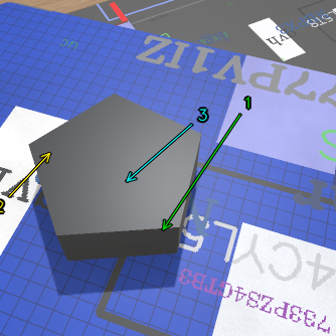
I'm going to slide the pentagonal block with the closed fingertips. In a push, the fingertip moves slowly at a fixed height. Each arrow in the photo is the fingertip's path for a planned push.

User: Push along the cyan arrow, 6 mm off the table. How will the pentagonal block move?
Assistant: It slides along with almost no turn.
